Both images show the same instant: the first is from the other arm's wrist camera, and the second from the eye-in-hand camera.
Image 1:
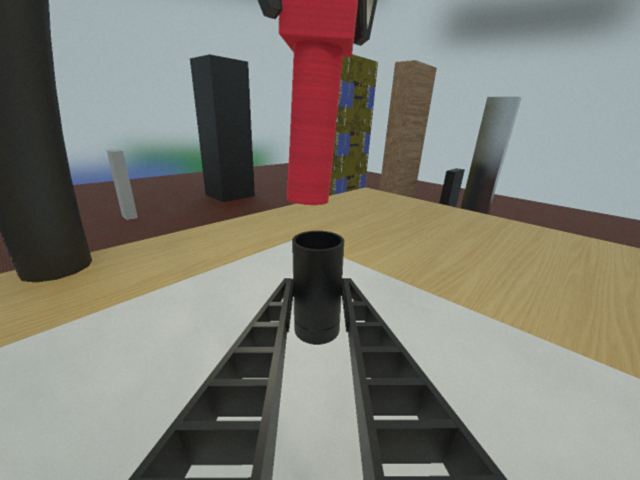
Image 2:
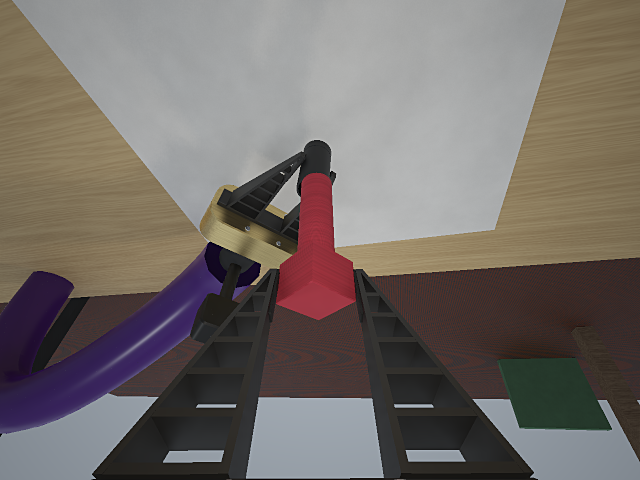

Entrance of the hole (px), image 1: (318, 239)
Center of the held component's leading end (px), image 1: (307, 199)
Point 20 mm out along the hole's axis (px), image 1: (318, 197)
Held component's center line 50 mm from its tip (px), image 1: (316, 84)
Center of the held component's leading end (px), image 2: (316, 185)
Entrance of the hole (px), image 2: (312, 190)
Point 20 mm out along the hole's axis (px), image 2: (309, 208)
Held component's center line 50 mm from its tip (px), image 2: (316, 242)
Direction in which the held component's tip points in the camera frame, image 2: [0.00, -0.76, 0.65]
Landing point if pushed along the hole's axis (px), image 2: (318, 172)
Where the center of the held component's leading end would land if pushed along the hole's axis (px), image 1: (307, 227)

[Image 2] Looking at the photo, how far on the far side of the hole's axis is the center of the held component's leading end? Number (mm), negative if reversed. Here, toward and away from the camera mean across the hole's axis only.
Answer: -16

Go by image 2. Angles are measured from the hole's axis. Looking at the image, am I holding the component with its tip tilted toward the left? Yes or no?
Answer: Yes

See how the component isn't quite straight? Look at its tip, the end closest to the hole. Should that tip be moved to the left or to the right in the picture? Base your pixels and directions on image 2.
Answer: Right

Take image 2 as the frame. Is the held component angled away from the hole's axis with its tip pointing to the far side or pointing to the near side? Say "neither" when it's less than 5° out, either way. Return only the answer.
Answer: neither

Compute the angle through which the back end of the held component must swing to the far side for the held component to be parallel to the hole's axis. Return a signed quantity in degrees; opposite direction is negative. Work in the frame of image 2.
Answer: -0.7

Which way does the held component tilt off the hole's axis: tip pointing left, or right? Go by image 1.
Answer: Left
